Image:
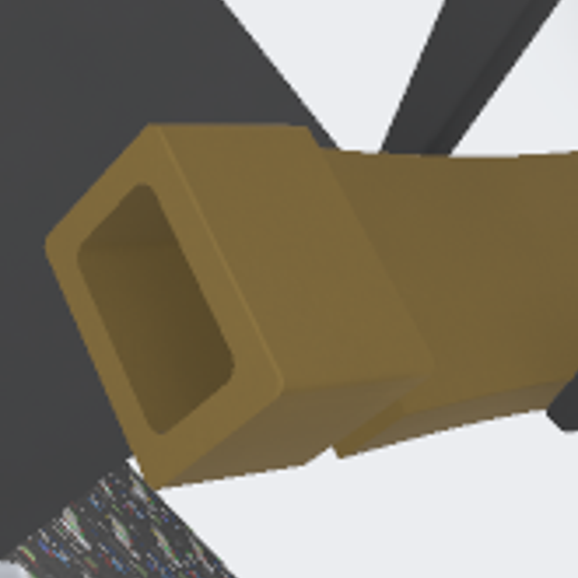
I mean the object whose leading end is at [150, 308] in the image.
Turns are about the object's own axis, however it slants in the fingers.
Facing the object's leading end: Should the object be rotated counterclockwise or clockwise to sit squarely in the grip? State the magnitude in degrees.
16° counterclockwise

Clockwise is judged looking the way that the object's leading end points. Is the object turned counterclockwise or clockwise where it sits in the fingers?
Counterclockwise

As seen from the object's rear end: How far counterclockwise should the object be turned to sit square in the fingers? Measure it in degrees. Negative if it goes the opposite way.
-16

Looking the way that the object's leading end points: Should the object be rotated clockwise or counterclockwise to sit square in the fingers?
Clockwise
